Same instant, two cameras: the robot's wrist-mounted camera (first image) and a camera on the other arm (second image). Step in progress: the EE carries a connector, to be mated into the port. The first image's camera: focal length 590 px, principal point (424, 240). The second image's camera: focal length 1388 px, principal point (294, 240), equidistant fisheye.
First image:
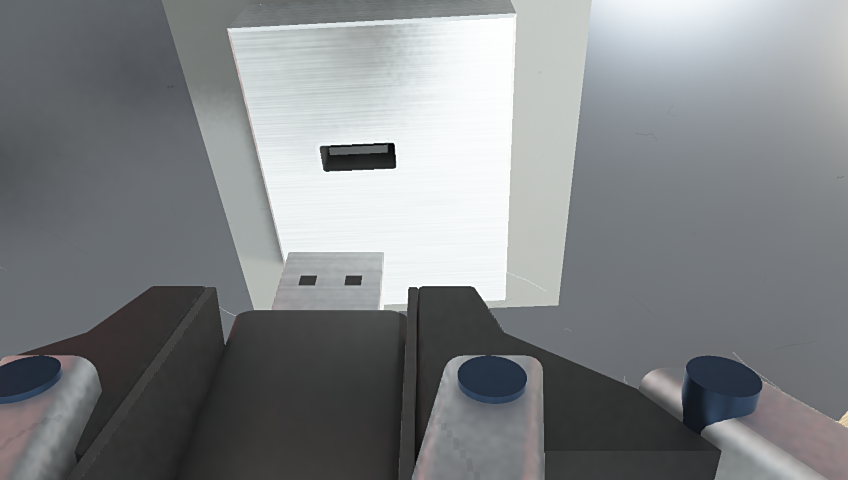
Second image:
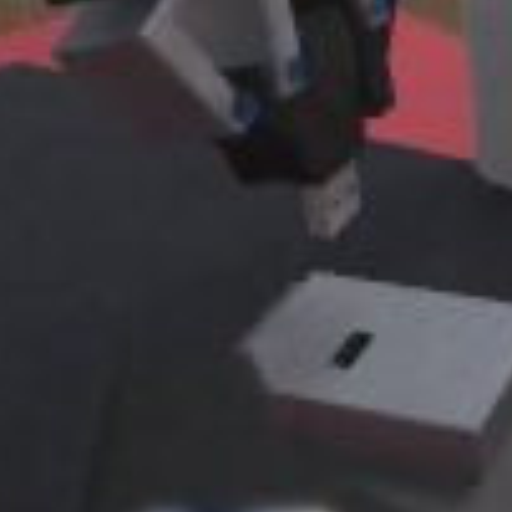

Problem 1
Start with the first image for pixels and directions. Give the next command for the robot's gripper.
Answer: Turn the connector 3° counterclockwise, as seen from its back end. Then slide it straight in.
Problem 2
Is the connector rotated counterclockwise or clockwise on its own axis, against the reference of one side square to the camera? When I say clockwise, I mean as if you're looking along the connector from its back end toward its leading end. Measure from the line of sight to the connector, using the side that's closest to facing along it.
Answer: counterclockwise
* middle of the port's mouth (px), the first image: (358, 157)
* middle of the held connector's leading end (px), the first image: (338, 264)
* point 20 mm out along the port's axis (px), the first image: (345, 226)
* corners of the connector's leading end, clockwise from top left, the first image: (288, 250), (385, 250), (386, 278), (292, 278)
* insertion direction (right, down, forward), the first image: [0.00, -0.59, 0.81]
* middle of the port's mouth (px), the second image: (351, 349)
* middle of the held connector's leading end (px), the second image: (335, 222)
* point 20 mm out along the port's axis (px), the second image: (340, 262)
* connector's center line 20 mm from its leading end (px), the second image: (323, 125)
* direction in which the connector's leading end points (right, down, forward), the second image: [0.12, 0.86, 0.49]
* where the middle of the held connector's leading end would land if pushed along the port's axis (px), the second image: (351, 349)
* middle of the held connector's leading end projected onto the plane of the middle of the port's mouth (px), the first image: (358, 156)
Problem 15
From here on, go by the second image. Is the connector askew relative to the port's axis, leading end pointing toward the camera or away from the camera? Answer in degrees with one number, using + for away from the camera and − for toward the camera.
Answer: 0
